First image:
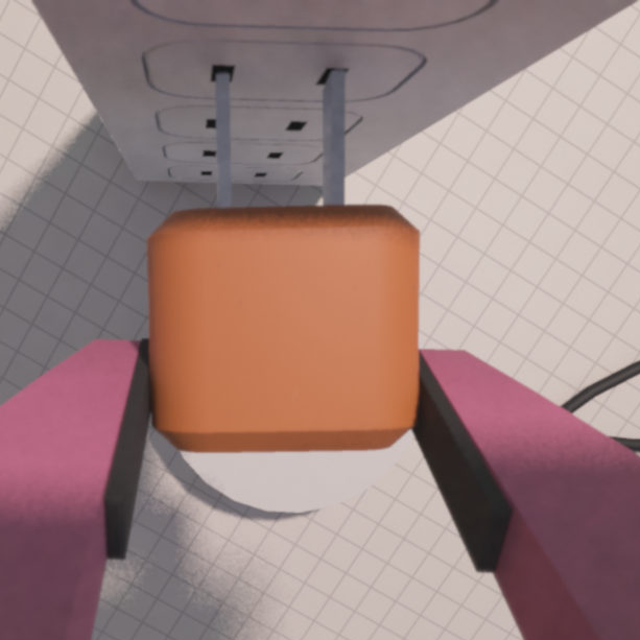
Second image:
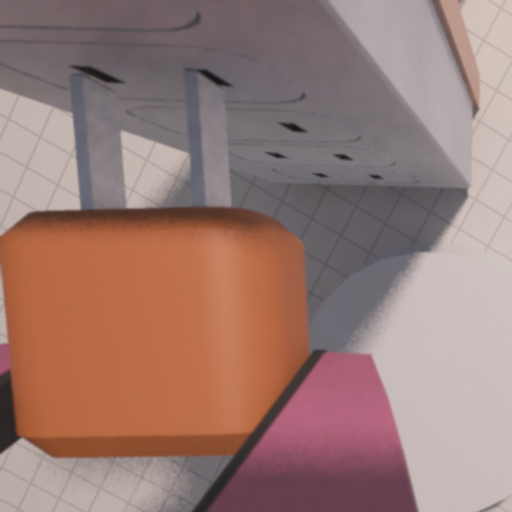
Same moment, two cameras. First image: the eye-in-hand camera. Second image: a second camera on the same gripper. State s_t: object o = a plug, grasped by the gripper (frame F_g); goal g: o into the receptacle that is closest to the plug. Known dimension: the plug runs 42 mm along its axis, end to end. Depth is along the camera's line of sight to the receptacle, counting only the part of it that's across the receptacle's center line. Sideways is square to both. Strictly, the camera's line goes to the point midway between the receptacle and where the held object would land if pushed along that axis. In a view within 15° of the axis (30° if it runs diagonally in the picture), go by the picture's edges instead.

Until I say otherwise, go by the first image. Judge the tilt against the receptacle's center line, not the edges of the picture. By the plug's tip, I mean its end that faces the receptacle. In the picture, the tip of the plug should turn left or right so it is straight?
right

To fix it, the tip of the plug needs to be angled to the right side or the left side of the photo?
It needs to be angled to the right side.

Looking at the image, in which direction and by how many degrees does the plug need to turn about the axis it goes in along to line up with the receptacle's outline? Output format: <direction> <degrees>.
clockwise 2

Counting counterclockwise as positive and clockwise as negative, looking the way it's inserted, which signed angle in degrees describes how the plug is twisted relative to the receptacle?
2°

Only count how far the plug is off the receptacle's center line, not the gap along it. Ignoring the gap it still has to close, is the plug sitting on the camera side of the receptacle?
Yes

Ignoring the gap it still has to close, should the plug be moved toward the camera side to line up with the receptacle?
No

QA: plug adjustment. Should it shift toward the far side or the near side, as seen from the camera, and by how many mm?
Far side, 1.2 mm

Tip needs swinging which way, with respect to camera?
Toward the camera.
